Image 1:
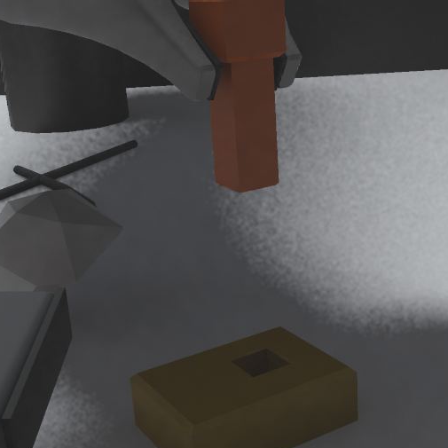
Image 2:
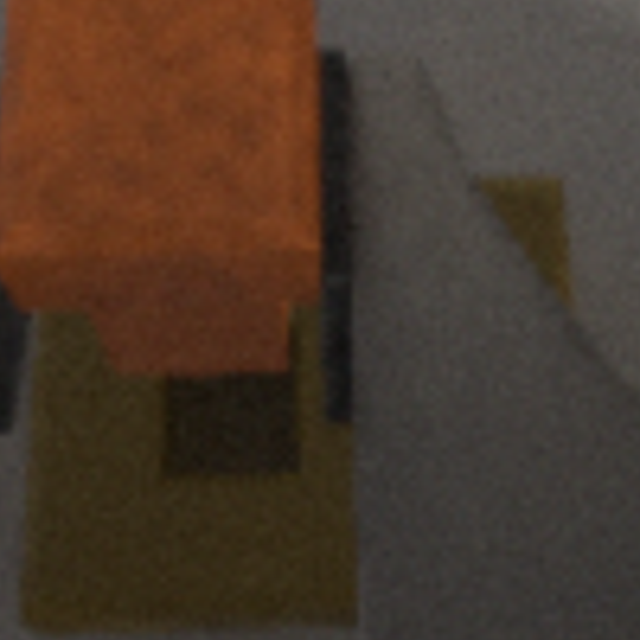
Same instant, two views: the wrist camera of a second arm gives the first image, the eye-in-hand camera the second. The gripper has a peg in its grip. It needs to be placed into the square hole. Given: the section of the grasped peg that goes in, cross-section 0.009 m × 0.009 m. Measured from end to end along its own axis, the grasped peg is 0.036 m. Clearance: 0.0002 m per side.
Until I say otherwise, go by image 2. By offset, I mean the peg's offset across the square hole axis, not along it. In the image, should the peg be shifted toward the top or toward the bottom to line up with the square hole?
Toward the top

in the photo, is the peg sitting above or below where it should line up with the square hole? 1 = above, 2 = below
2

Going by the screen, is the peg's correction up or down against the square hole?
The correction is up on the screen.
